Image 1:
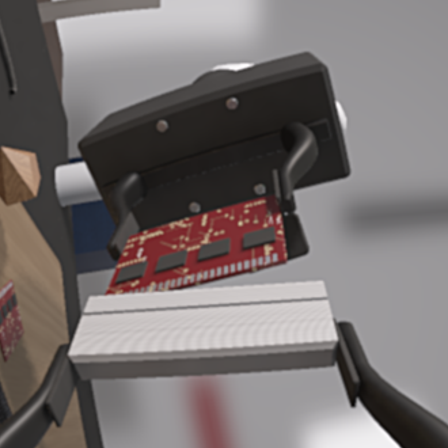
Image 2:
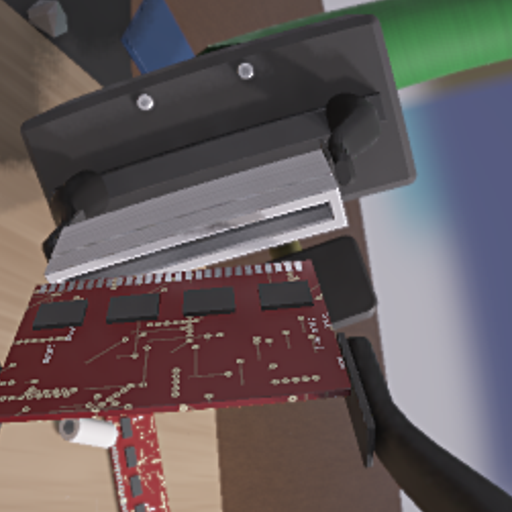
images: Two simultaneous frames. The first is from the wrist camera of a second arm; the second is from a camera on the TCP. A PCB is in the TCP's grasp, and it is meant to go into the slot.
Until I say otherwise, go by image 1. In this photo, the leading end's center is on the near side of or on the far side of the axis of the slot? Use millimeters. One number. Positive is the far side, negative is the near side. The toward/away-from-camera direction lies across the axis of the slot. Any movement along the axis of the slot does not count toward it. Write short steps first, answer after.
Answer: Image 1: leading end at (187, 286), slot at (204, 301)
Image 2: leading end at (171, 275), slot at (191, 249)
Let g be the gap along the axis, d the offset away from image 1's camera, and s the offset to the right in image 1
s ≈ -5.2 mm
In image 1 it looks 3.6 mm out along the axis: 0.64 g - 0.77 d - 0.03 s = 3.6
In image 2 it looks -3.8 mm across the axis (right is positive): -0.56 d + 0.83 s = -3.8
Solving: g = 4.3 mm, d = -0.9 mm
=> -0.9
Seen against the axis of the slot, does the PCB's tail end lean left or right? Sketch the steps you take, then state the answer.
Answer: Leading end at (187, 286)
30 mm back along its center line: (197, 233)
If it were straight, that would be at (195, 231)
The difference has a component of 2.6 px right
At about 2.98 px/mm, that's 2.6 / 2.98 = 0.9 mm
Its tail end leans asin(0.9 / 30) = 2° that way, so its leading end points left
=> Right
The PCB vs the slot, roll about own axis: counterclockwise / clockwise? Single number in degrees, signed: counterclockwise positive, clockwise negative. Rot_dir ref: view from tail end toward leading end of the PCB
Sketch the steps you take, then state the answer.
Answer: Across its leading end, its midline runs from (103, 308) to (283, 262)
Matched to the slot, that would run from (95, 291) to (286, 281)
So it's rolled about 13° clockwise
=> -13
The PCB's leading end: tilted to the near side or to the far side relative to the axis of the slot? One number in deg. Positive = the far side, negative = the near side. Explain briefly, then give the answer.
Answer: Leading end at (187, 286)
30 mm back along its center line: (197, 233)
If it were straight, that would be at (195, 231)
The difference has a component of 1.8 px to the far side
At about 2.55 px/mm, that's 1.8 / 2.55 = 0.7 mm
Its tail end leans asin(0.7 / 30) = 1° that way, so its leading end points to the near side
=> -1
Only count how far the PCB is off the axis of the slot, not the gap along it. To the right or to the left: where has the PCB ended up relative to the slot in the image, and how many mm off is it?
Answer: To the left, 5.2 mm
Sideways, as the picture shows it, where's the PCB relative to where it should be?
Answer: Too far left
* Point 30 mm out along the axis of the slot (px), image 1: (209, 242)
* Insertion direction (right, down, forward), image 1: [0.04, 0.64, -0.77]
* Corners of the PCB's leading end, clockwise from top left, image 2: (40, 283), (306, 260), (307, 267), (41, 290)
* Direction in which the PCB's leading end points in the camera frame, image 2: [-0.07, -0.51, 0.86]
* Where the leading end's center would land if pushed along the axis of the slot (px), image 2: (172, 264)
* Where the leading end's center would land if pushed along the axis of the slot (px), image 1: (186, 296)
